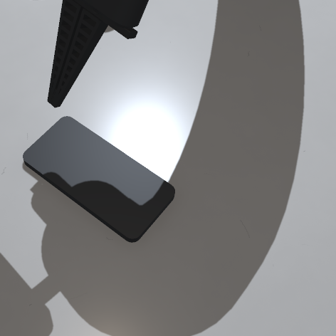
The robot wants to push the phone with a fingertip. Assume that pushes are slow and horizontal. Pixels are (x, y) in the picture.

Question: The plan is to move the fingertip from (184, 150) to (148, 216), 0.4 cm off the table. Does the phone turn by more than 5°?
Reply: Yes
